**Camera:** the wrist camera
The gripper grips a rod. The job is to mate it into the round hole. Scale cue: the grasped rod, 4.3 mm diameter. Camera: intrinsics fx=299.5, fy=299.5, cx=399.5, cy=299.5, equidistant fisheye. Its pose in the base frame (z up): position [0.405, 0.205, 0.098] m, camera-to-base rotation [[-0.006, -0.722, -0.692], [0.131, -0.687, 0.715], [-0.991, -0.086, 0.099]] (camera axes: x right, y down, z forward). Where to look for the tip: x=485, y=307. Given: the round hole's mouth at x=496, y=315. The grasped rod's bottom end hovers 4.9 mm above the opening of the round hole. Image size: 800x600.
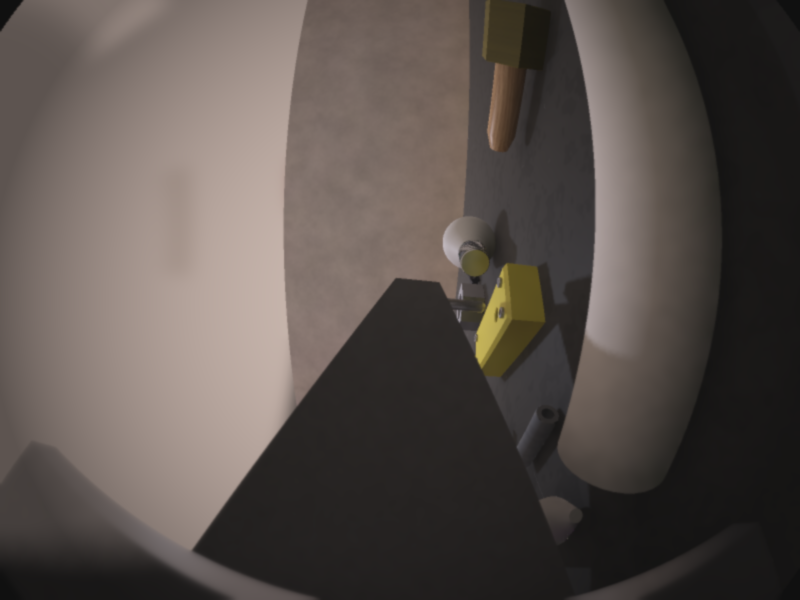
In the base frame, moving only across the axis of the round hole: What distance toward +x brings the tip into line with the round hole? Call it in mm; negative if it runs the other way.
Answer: -3
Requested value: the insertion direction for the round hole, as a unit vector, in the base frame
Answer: [0.00, 0.00, -1.00]
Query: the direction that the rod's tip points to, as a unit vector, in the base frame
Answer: [-0.09, 0.07, -0.99]
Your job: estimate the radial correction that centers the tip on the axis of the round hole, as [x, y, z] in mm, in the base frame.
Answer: [-2.6, -1.0, 0.0]
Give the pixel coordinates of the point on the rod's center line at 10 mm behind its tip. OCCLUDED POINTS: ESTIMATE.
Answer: x=460, y=304
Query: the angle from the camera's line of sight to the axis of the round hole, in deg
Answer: 77
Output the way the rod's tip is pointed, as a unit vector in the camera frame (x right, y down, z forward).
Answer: [0.99, 0.11, 0.01]
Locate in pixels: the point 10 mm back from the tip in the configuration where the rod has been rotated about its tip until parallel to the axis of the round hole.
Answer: x=460, y=305
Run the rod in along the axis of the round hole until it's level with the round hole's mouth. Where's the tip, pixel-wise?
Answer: x=497, y=308
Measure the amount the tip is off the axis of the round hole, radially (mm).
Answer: 3
